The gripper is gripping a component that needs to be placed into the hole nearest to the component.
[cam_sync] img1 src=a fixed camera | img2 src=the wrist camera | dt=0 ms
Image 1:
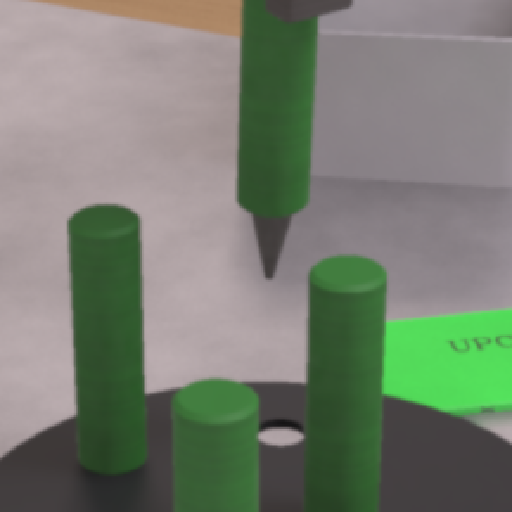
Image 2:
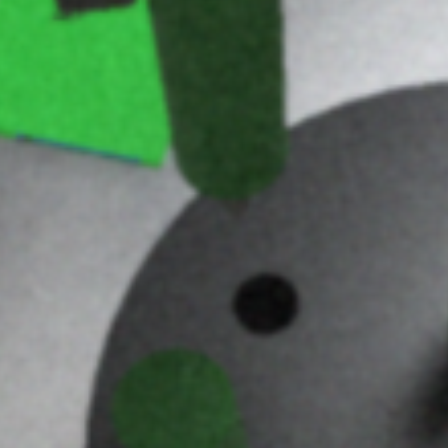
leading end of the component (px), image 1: [269, 277]
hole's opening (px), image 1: [280, 431]
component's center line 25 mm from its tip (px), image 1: [273, 174]
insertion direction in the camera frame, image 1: [0.06, 0.85, 0.52]
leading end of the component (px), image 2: [237, 214]
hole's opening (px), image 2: [265, 304]
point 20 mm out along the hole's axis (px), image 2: [255, 254]
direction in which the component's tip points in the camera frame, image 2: [0.14, 0.35, 0.93]
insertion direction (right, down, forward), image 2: [0.19, 0.35, 0.92]
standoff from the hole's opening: 39 mm
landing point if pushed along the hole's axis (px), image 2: [259, 318]
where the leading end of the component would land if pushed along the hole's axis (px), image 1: [267, 432]
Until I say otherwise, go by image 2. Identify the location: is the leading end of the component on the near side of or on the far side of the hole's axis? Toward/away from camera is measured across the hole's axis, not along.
near side
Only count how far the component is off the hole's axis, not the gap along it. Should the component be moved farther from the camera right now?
Yes
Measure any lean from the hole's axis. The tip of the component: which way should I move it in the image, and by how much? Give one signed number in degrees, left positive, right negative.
-3°
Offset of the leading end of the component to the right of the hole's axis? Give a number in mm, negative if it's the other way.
-2
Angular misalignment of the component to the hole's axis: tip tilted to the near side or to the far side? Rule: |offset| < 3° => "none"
none
